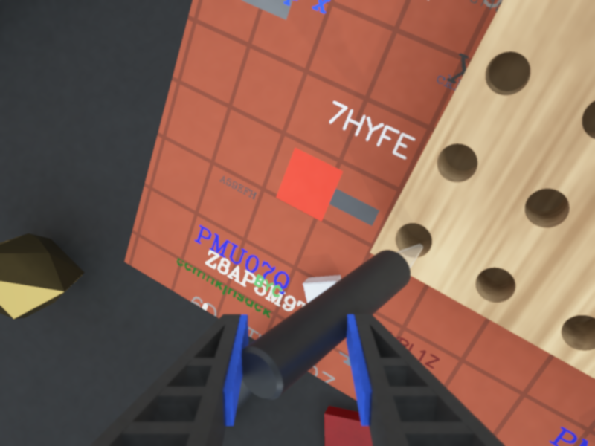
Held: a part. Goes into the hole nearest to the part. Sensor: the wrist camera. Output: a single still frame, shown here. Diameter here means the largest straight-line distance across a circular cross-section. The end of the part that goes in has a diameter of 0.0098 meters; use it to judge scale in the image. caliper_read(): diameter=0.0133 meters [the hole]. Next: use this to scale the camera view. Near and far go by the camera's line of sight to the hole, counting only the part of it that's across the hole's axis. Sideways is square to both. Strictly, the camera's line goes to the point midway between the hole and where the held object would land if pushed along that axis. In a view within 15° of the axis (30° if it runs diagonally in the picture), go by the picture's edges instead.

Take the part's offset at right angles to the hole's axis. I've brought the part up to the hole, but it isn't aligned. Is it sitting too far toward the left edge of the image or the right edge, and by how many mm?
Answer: The right edge, 3 mm
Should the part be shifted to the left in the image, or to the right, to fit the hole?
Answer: It should be shifted to the left.
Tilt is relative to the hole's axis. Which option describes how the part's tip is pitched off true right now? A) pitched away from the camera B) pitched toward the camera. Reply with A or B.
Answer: B
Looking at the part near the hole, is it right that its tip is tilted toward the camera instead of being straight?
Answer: Yes
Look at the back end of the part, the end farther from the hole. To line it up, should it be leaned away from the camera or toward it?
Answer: Toward it
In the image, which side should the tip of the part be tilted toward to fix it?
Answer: Left
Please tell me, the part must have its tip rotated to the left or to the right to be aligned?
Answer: To the left.
